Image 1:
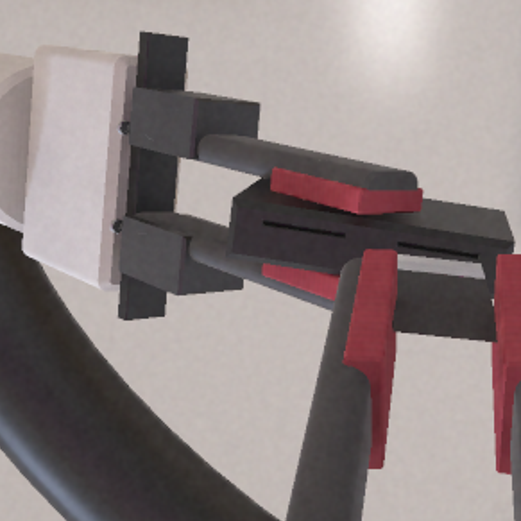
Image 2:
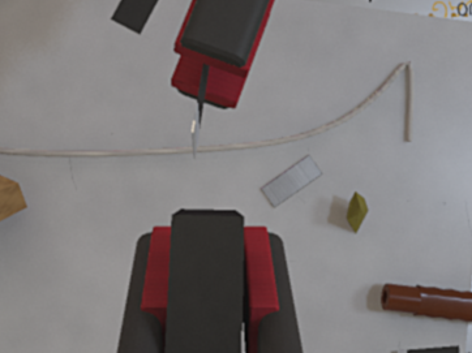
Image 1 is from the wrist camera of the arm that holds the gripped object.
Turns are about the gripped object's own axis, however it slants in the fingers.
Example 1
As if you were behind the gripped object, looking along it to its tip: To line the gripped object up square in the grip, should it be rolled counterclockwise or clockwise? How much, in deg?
counterclockwise, 6°

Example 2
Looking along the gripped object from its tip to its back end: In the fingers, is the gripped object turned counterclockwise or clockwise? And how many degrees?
counterclockwise, 6°
